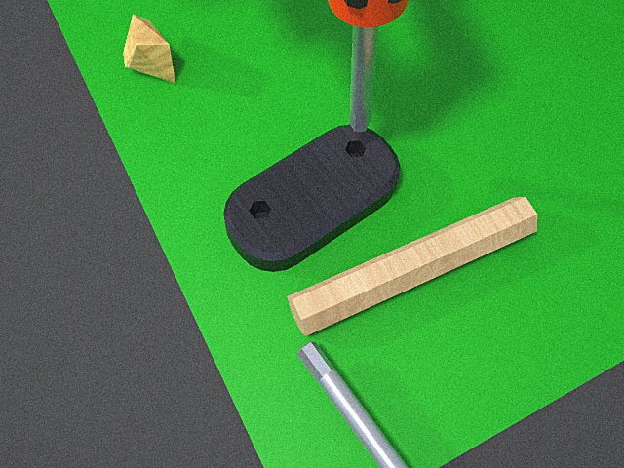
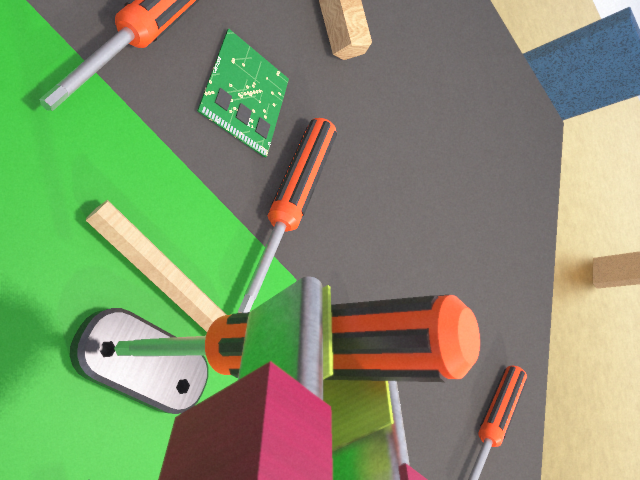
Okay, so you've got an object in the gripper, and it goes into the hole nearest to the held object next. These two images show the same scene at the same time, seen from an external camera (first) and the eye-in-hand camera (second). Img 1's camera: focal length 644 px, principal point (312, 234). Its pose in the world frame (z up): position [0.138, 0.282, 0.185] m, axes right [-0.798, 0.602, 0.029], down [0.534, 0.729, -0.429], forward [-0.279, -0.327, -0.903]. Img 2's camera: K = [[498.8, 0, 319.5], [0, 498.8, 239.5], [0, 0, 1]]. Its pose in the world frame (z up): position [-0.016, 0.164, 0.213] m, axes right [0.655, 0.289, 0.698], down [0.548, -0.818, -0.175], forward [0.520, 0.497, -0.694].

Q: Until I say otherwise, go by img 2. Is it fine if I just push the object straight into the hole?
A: No. Swing the object's rear end 8 degrees nearer to the camera, pivoting on its leading end. Roll it 6 degrees anticlockwise, as seen from its rear end. Then guide it straight in.
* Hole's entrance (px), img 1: (355, 149)
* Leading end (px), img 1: (359, 124)
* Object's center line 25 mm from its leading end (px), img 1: (362, 78)
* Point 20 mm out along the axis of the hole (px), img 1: (361, 111)
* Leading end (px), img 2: (121, 348)
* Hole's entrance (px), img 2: (107, 349)
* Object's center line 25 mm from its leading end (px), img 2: (161, 347)
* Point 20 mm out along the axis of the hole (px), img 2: (129, 347)
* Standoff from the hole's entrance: 0.0133 m
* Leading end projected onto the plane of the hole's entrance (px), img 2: (107, 349)
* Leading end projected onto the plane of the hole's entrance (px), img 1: (355, 148)
